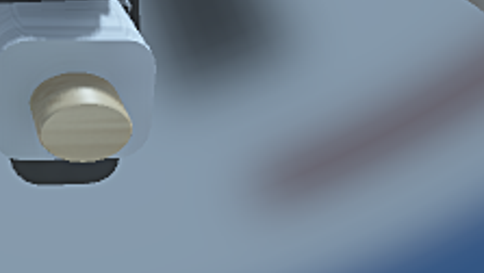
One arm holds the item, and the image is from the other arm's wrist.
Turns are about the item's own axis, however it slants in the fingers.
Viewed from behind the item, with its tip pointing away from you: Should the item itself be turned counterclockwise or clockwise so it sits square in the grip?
Clockwise
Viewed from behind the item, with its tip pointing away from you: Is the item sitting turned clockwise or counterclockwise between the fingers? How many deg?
Counterclockwise, 6°
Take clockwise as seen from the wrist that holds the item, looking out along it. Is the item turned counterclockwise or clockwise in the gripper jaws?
Counterclockwise
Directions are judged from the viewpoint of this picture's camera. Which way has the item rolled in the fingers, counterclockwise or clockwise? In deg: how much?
Clockwise, 6°
